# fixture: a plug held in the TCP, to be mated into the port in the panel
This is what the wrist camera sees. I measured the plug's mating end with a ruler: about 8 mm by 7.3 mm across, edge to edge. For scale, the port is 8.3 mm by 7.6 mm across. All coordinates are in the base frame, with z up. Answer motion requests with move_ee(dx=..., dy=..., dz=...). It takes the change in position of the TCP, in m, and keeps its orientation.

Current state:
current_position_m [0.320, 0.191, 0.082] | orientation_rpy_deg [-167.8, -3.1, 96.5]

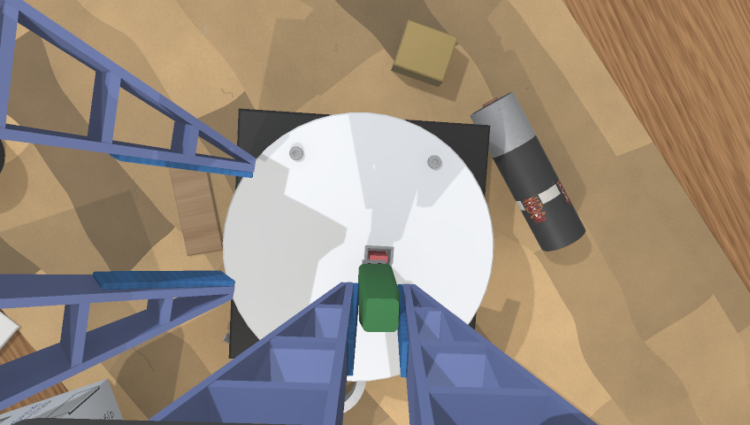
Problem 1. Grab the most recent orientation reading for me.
[-167.8, -3.1, 96.5]
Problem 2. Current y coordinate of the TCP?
0.191
